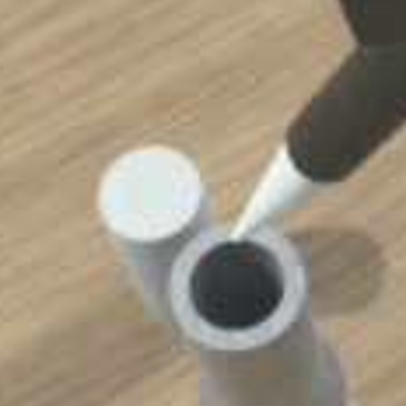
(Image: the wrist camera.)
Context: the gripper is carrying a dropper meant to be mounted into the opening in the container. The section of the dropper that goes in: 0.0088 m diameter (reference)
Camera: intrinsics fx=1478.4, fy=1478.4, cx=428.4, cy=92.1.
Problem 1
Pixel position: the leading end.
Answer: [237, 236]

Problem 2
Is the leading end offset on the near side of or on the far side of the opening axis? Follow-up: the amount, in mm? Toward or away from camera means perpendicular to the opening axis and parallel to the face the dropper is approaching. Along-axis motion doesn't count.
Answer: Far side, 3.2 mm

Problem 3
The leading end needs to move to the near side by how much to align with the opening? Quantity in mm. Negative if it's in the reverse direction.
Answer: +3.2

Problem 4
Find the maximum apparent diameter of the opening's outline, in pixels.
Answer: 98 px

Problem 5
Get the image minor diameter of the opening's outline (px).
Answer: 90 px

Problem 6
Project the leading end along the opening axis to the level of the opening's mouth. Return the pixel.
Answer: [245, 262]

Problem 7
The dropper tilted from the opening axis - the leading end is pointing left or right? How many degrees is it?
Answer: Left, 17°

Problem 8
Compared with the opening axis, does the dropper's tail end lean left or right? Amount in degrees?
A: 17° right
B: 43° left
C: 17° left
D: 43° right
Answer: A

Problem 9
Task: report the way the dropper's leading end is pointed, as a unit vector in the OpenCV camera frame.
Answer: [-0.35, 0.34, 0.87]

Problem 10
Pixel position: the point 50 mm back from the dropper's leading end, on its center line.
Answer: [333, 135]

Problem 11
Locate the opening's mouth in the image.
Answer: [237, 284]

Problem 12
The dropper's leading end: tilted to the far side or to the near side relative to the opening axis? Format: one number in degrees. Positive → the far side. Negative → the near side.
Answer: +13

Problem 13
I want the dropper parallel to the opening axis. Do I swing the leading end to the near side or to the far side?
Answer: Near side

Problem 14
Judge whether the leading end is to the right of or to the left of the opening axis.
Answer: Right

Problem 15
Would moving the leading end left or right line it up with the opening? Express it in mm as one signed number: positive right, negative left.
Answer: -2.3

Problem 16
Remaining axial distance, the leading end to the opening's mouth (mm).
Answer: 10.9 mm
